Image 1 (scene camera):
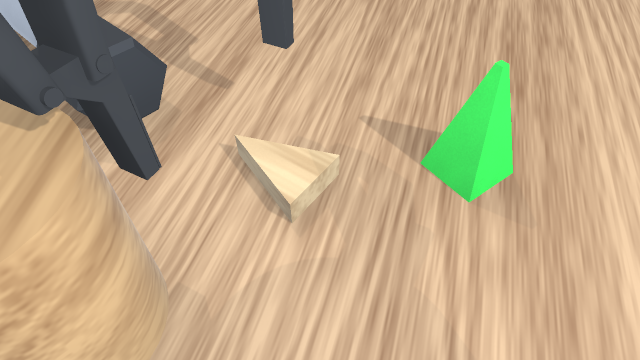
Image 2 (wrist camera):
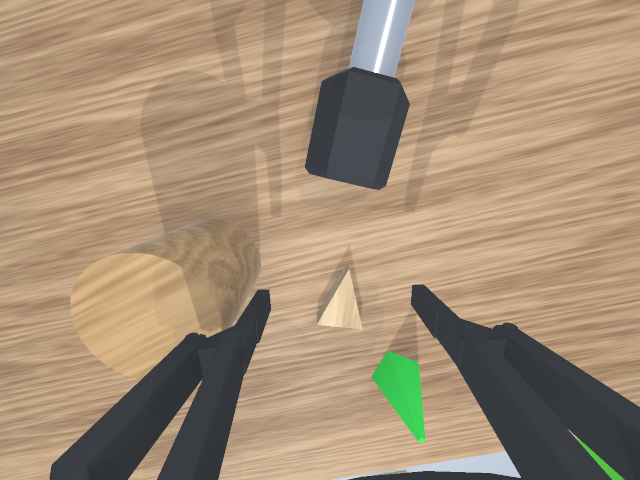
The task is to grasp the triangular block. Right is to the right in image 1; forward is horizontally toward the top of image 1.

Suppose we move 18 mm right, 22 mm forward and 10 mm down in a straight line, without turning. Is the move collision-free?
Yes
